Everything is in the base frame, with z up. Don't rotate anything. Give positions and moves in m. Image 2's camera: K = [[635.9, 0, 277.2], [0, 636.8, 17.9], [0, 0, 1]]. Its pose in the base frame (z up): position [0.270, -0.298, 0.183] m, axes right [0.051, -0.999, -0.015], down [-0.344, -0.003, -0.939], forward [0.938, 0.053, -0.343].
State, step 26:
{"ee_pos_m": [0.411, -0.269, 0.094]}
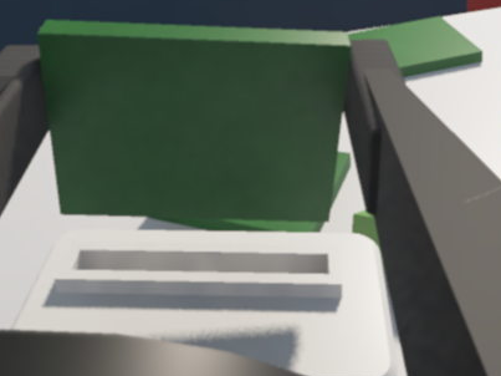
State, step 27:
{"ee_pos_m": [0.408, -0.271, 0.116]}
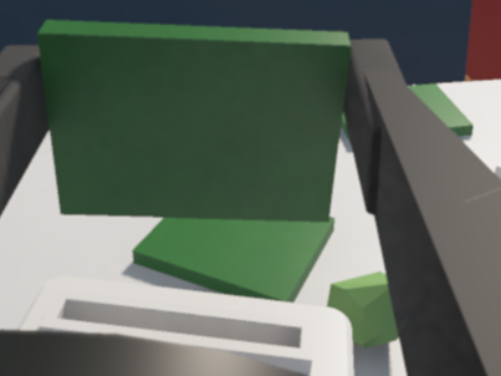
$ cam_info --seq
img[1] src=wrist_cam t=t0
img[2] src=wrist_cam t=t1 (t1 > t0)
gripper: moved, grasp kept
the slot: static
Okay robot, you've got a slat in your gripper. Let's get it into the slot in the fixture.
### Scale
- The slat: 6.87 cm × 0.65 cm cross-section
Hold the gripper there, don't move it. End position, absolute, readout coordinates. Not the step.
[0.408, -0.271, 0.116]
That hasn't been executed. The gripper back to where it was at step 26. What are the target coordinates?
[0.411, -0.269, 0.094]
